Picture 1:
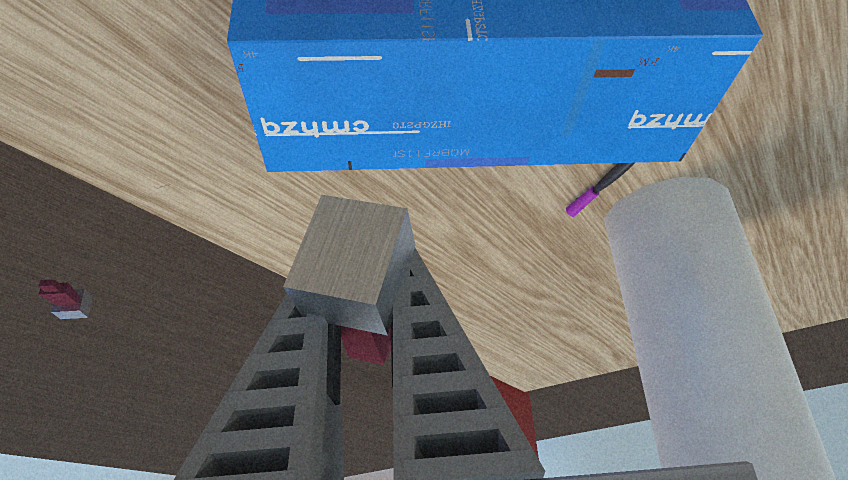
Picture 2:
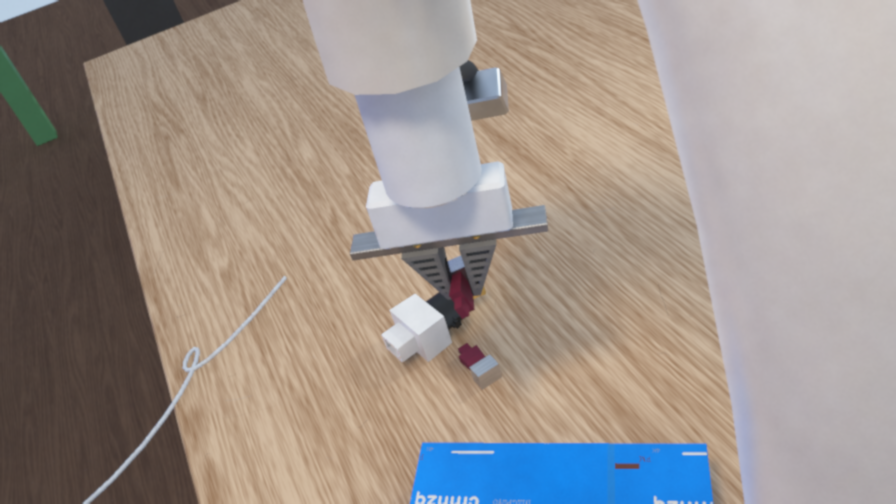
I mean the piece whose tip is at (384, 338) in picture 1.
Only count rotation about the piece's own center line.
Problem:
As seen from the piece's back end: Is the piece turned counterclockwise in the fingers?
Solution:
no

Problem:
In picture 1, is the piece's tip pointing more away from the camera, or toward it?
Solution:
away

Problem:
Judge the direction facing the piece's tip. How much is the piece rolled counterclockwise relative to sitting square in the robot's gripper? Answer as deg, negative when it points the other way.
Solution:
18
